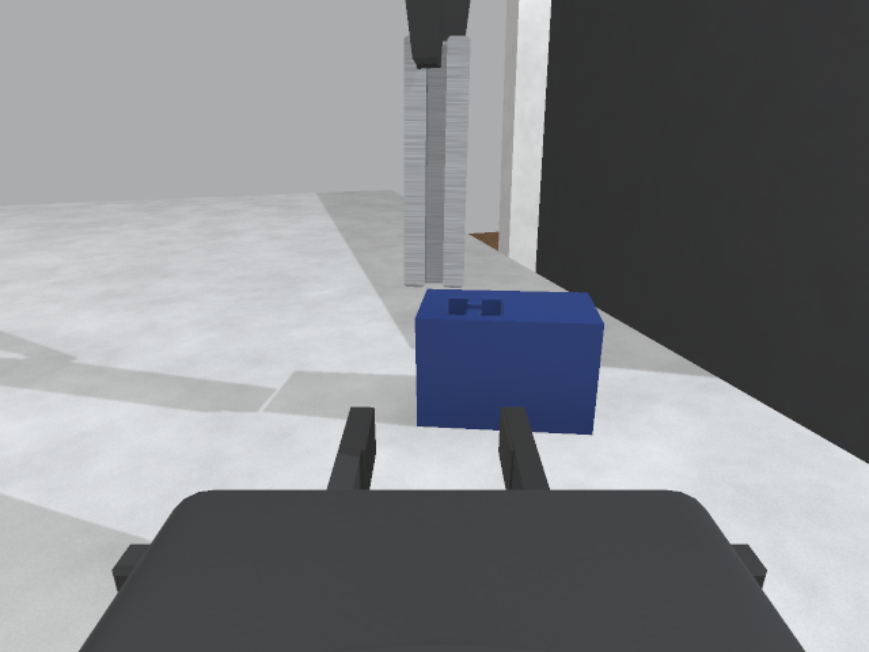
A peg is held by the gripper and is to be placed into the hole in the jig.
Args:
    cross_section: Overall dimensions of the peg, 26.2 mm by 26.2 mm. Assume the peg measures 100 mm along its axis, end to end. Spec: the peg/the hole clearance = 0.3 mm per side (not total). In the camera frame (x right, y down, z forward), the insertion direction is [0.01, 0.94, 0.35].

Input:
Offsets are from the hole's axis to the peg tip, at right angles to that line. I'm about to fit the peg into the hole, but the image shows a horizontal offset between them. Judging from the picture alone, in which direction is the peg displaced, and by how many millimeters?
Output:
Left, 19 mm.

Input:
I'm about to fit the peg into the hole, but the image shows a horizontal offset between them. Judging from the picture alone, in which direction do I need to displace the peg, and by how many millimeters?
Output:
Right, 19 mm.

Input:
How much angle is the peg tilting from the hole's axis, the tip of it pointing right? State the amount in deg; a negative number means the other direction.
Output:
-1

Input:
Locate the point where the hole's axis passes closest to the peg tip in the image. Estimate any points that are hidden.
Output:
x=474, y=275

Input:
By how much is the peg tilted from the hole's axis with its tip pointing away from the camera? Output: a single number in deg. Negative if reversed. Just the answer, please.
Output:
-5

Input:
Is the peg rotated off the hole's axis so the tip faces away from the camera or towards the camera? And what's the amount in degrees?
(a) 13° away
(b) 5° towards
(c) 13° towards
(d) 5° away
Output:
b

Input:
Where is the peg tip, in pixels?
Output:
x=434, y=282

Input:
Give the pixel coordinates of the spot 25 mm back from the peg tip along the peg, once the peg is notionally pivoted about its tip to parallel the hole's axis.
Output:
x=434, y=228

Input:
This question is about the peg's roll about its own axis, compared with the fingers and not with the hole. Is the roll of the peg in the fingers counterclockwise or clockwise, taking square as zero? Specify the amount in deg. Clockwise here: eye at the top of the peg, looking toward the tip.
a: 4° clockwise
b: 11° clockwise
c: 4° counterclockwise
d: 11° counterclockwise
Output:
d

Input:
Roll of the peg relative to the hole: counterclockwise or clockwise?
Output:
Counterclockwise

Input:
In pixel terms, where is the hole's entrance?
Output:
x=473, y=305

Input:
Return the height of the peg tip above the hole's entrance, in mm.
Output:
15

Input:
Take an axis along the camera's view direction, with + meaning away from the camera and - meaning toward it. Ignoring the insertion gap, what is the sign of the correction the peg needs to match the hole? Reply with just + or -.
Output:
+

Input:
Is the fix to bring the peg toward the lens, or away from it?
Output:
Away from the lens, 11 mm.

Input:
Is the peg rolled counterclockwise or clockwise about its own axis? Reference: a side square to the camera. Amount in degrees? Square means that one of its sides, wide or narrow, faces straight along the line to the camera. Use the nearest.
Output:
1° clockwise

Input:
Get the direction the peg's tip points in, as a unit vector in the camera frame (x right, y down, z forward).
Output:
[-0.01, 0.96, 0.27]

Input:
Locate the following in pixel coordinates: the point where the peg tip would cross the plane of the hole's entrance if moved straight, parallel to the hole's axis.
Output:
x=434, y=313

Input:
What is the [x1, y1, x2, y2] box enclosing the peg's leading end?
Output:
[407, 276, 460, 287]

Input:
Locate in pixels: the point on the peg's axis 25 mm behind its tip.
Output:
x=435, y=227

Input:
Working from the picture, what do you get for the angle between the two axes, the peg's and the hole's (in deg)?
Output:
5
